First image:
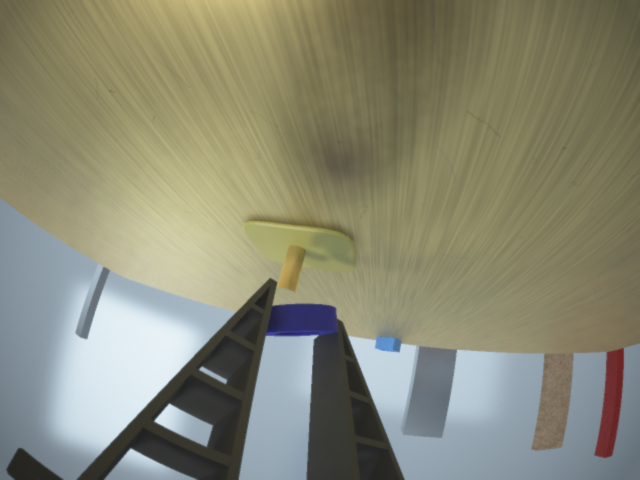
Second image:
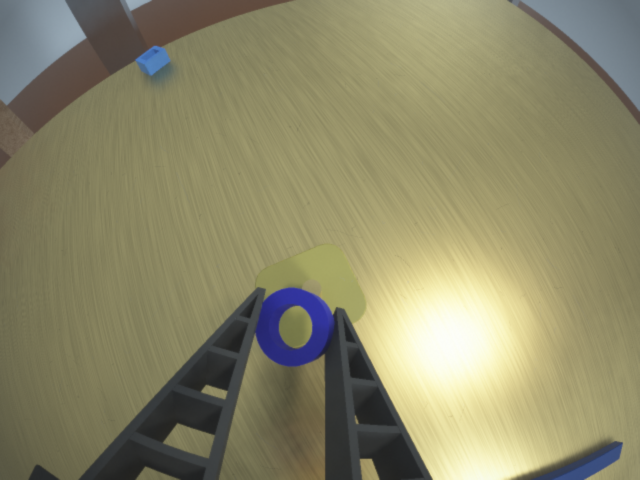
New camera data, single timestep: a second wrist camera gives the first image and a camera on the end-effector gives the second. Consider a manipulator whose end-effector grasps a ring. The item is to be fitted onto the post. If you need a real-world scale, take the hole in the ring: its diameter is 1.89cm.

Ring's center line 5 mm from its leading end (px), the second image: (294, 327)
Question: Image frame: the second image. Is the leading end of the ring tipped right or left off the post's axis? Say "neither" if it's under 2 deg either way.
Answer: Right
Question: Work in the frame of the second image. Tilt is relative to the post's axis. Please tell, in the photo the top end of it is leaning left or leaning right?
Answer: left
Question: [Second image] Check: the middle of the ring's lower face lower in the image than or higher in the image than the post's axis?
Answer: Lower
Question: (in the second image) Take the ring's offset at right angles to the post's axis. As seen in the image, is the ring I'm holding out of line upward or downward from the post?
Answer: downward
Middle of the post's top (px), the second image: (311, 288)
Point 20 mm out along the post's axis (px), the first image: (275, 330)
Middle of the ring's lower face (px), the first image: (297, 310)
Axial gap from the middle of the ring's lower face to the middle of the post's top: 10.8 mm
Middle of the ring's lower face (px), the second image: (298, 327)
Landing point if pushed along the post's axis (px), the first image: (303, 285)
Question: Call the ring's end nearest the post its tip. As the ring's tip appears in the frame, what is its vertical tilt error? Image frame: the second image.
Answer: Tip tilted up
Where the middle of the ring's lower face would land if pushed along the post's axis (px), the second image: (301, 328)
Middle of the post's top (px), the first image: (286, 291)
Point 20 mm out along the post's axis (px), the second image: (309, 280)
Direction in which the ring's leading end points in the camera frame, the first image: [-0.05, -0.92, 0.39]
